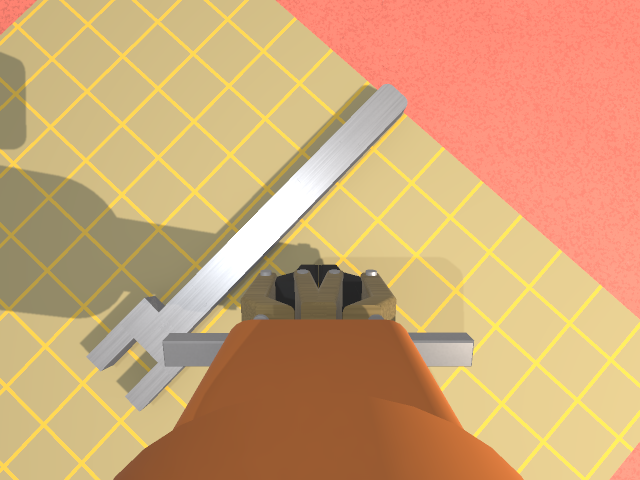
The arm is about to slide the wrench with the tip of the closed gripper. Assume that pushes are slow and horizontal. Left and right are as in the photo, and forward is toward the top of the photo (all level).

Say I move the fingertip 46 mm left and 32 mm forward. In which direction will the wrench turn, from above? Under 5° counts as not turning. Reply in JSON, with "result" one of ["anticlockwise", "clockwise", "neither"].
{"result": "anticlockwise"}

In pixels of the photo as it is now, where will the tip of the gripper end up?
[225, 221]
